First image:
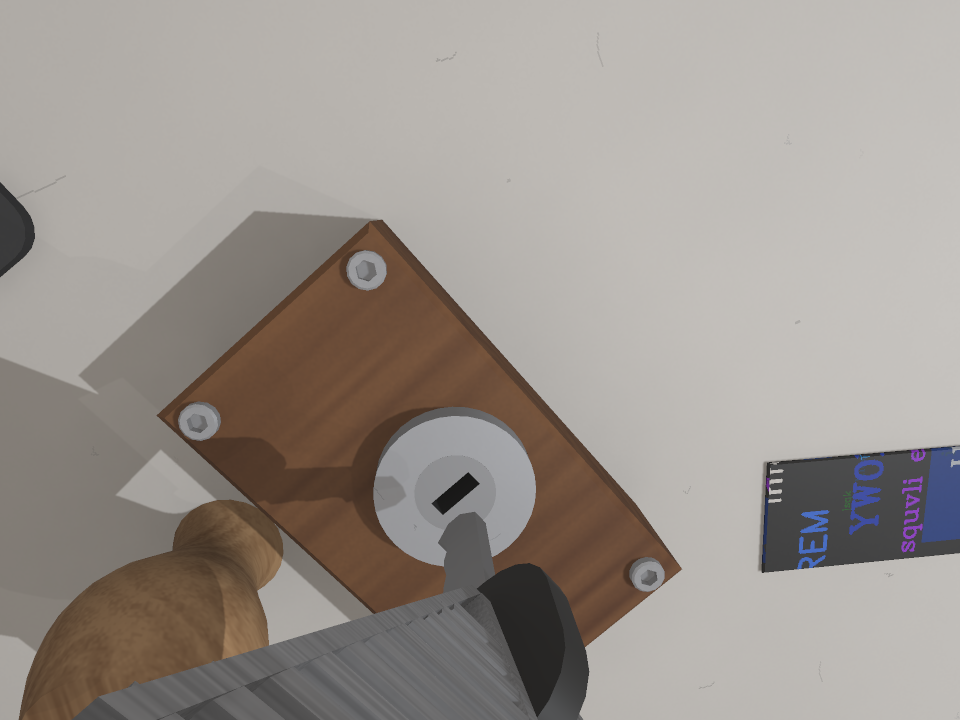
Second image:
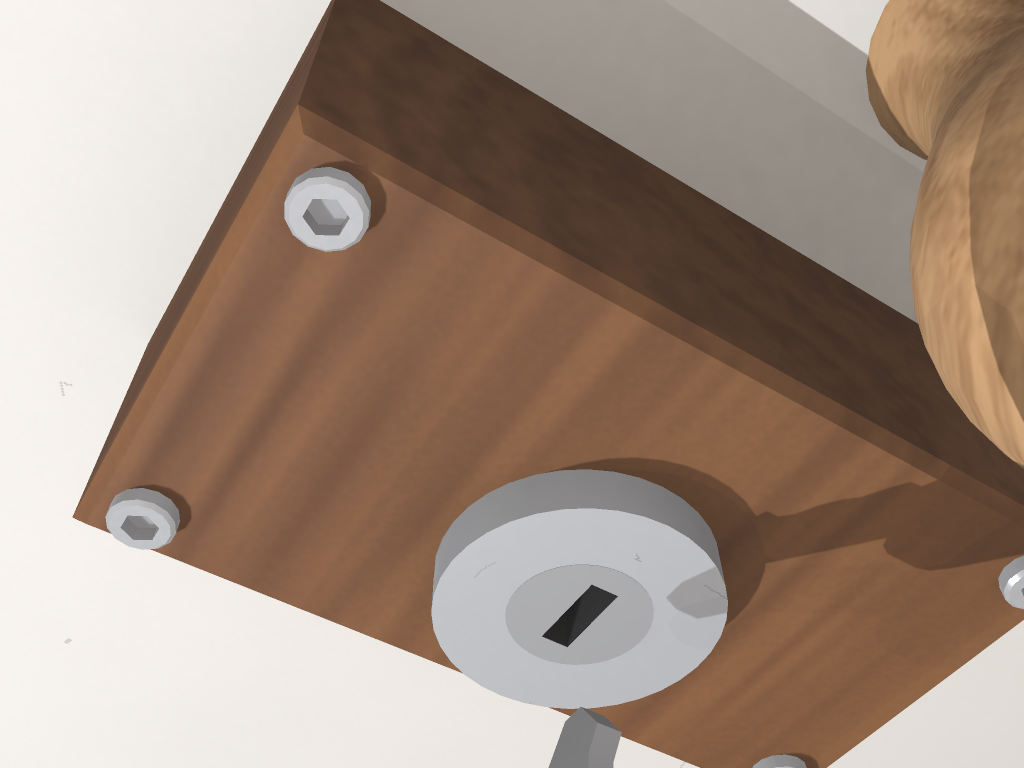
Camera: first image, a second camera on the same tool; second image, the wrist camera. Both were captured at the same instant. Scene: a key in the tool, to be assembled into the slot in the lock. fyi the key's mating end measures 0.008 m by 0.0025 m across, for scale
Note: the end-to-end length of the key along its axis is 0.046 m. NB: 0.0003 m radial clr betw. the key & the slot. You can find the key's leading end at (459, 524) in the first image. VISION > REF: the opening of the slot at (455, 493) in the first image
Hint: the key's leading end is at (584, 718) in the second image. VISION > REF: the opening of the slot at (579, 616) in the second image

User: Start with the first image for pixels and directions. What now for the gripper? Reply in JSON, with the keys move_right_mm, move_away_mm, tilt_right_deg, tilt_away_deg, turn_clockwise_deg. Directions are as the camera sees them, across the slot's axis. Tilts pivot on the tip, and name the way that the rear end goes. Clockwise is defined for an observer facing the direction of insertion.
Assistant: {"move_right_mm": -0.1, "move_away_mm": 0.1, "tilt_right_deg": 0, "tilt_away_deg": 0, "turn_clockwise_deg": 0}
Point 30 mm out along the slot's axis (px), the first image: (465, 596)
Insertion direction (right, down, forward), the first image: [-0.09, -0.22, 0.97]
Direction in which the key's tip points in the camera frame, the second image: [0.00, -0.60, 0.80]
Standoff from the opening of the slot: 11.4 mm
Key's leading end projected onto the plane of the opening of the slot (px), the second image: (578, 617)
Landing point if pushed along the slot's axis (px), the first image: (456, 492)
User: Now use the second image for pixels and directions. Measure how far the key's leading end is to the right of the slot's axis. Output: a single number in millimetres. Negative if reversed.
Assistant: -0.1
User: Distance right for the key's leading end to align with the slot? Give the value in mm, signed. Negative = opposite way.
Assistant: 0.1
